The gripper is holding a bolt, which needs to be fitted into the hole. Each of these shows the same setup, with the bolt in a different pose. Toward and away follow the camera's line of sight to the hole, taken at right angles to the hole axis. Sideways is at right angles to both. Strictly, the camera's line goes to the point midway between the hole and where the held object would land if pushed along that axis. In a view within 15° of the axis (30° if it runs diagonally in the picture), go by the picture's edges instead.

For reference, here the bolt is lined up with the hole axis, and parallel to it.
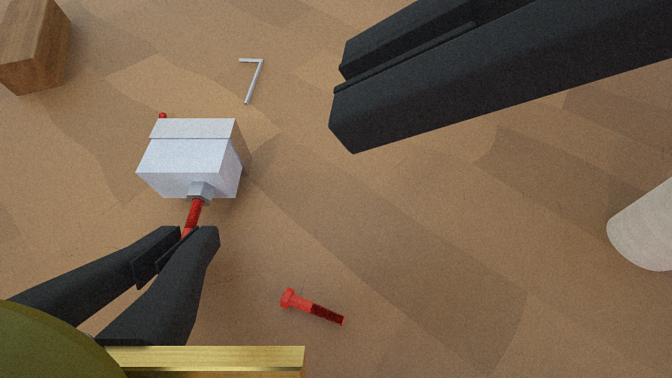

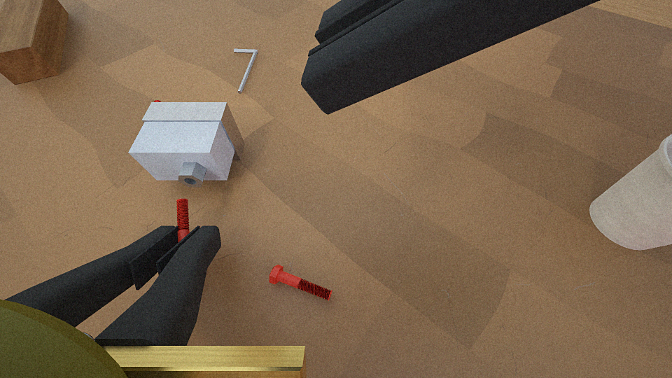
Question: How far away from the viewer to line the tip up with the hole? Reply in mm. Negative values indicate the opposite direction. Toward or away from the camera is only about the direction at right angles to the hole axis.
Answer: +1.5
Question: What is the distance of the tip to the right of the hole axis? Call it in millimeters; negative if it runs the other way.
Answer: -0.6
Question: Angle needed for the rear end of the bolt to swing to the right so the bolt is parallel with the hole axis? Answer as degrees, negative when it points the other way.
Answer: -18
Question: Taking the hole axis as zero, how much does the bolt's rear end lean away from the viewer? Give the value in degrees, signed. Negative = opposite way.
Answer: +4
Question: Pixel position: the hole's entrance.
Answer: (190, 181)

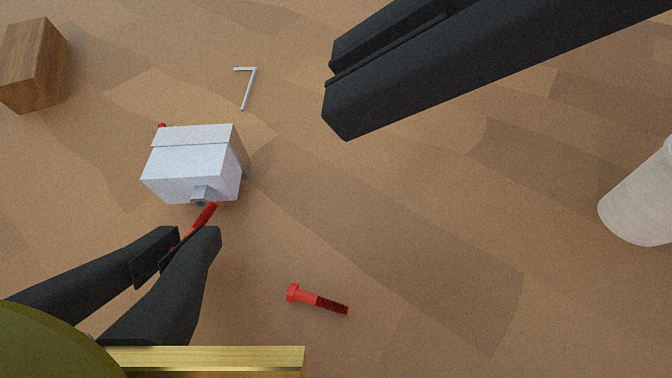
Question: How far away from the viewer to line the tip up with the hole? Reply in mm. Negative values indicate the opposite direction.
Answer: +7.9
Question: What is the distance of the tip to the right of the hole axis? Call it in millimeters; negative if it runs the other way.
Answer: +5.5
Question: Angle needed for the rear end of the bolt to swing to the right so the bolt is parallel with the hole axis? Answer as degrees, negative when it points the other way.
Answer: +20
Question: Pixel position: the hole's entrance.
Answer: (201, 204)
